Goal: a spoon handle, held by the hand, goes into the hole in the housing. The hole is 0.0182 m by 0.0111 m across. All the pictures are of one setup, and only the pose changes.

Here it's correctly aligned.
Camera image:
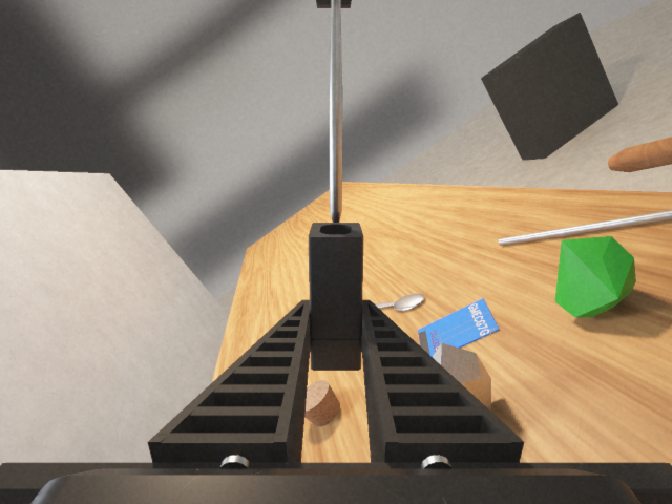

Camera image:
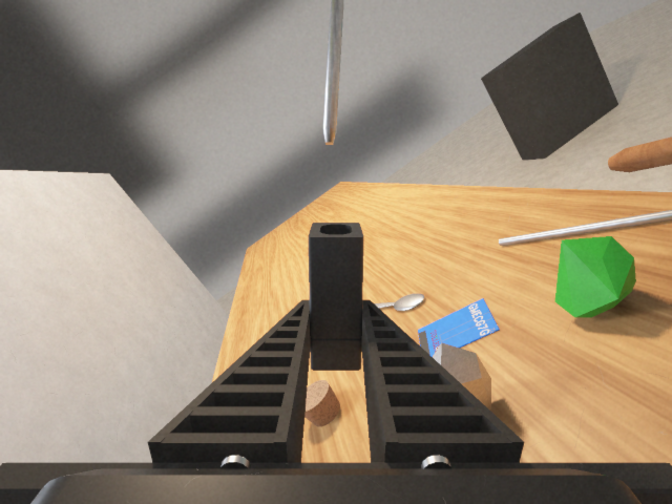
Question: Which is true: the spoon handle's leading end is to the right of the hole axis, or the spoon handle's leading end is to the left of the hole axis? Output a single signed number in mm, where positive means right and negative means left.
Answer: -2.2

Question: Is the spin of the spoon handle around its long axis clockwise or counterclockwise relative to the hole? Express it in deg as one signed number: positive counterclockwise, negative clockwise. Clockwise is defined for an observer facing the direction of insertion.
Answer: 0

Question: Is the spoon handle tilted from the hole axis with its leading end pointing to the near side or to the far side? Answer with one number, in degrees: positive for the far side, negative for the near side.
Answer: -7

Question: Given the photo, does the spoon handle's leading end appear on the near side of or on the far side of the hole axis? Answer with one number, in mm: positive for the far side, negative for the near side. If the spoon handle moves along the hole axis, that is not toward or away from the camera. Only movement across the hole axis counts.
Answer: -3.5

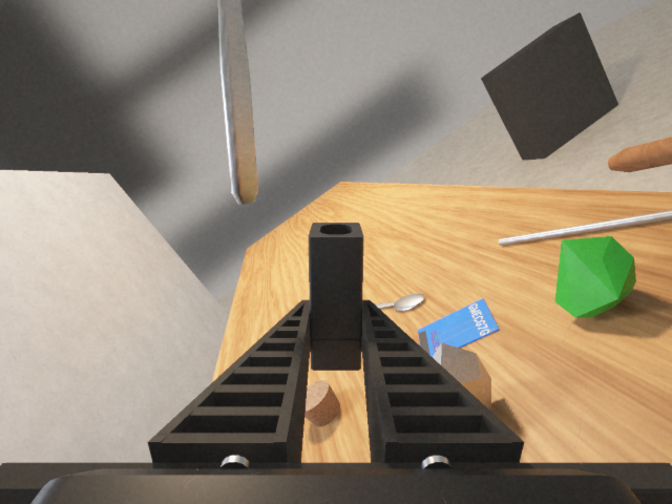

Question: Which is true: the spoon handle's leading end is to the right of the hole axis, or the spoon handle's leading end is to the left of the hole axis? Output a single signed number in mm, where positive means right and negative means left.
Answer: -30.8

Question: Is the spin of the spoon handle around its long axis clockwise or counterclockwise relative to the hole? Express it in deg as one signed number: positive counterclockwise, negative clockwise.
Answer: -29

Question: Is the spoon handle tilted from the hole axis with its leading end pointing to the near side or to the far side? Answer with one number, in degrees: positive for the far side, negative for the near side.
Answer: 0

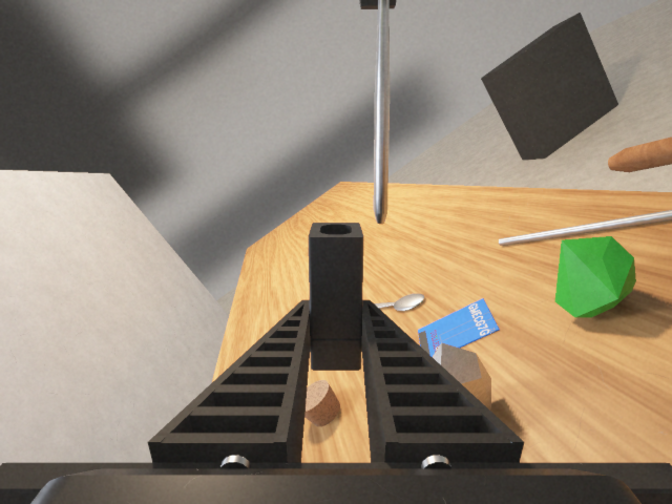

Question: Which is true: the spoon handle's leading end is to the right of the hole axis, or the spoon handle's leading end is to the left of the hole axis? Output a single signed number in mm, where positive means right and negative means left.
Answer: 15.5

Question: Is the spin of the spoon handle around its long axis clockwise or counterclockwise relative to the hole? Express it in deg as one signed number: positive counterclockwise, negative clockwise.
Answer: 0

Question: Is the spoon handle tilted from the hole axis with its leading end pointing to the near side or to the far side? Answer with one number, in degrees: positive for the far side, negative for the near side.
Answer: 1

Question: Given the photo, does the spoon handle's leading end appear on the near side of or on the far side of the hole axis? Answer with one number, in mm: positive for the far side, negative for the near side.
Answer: 1.6

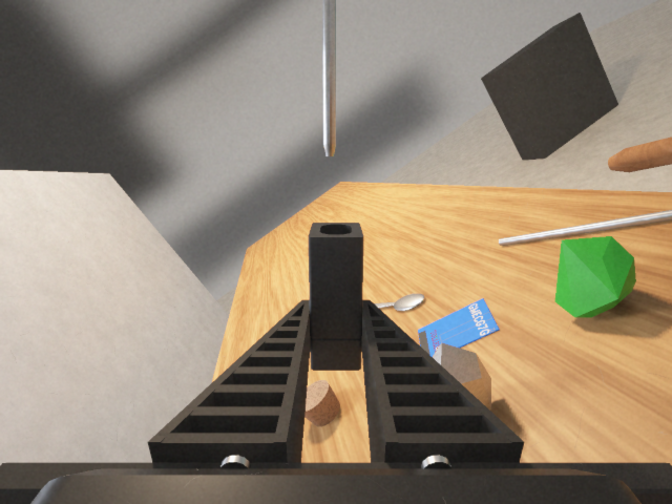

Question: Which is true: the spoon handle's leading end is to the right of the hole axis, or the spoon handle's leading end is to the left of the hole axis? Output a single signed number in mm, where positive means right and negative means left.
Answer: -2.0

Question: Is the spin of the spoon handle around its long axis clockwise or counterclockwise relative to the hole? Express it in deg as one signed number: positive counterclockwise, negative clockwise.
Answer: 0

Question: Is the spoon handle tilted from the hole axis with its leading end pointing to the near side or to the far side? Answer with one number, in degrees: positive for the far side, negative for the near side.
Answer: 0

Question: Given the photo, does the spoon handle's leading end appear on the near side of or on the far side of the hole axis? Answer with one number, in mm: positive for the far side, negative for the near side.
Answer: 1.1

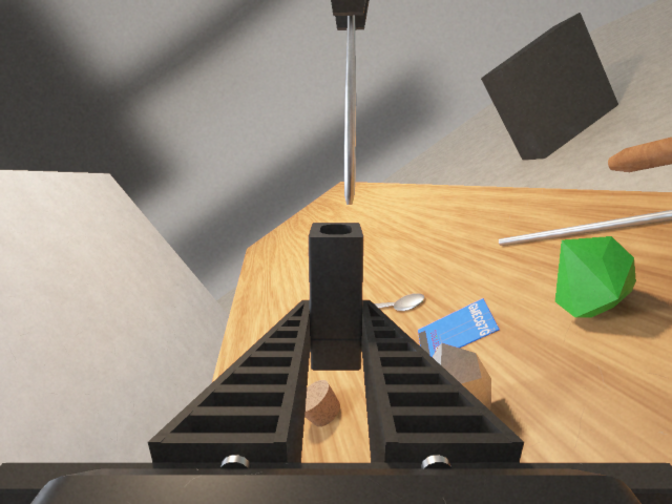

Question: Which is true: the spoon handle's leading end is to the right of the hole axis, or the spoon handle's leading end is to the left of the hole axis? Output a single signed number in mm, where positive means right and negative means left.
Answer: 5.3

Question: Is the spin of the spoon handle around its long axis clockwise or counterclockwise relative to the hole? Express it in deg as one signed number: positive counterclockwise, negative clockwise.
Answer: -5

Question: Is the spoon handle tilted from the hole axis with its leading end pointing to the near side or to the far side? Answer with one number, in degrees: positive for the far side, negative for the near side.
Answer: 0

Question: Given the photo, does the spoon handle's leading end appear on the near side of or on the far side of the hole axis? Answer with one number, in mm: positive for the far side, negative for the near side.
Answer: 30.8

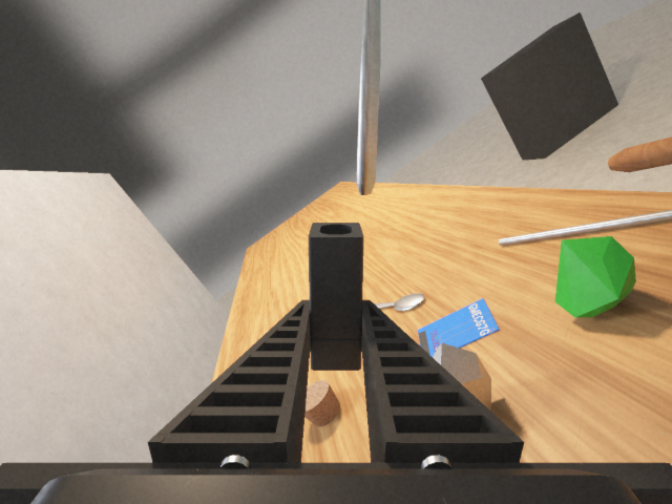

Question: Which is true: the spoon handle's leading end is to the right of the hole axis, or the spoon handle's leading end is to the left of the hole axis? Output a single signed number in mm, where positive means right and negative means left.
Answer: 10.4

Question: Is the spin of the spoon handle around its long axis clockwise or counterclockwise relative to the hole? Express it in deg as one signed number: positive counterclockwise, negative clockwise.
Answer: -25

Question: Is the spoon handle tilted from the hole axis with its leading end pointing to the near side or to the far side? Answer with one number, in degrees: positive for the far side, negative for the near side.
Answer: 0

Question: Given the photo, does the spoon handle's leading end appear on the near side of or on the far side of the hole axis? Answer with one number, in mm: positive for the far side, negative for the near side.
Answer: 3.7

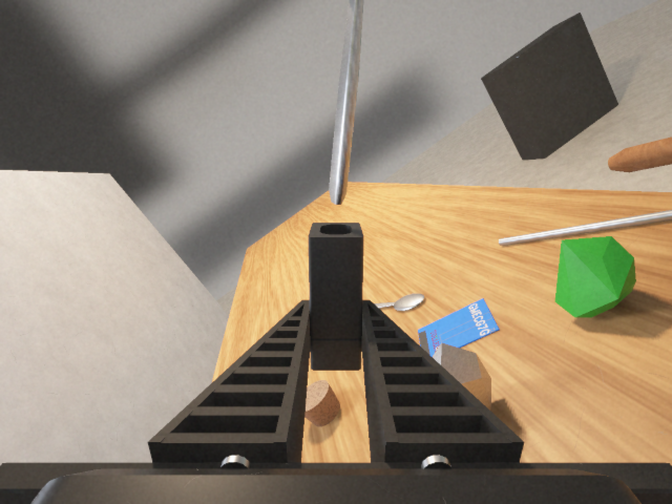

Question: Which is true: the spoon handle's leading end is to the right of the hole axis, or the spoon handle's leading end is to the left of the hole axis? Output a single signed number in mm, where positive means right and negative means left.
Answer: 0.1

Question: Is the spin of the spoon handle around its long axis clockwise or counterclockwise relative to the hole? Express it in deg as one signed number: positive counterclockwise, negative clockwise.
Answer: 18

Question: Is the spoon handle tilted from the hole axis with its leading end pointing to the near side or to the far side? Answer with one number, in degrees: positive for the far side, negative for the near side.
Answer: 1

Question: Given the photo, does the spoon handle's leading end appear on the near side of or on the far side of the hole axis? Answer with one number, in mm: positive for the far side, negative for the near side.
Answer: 5.3
